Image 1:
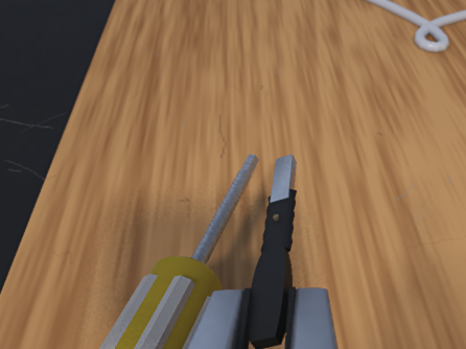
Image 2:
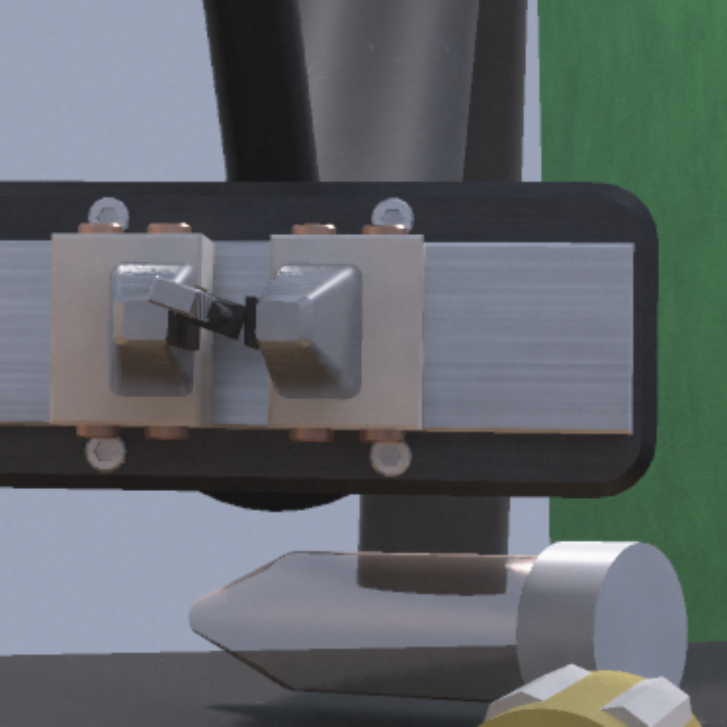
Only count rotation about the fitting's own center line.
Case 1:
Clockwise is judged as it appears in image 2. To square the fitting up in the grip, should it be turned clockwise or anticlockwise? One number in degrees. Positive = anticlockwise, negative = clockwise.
19
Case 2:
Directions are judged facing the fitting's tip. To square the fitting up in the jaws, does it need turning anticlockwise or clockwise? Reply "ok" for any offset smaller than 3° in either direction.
anticlockwise
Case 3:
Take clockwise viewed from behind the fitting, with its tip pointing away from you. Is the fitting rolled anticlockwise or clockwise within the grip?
anticlockwise
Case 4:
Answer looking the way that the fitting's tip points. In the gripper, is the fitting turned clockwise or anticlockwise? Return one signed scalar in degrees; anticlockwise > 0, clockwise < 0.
19
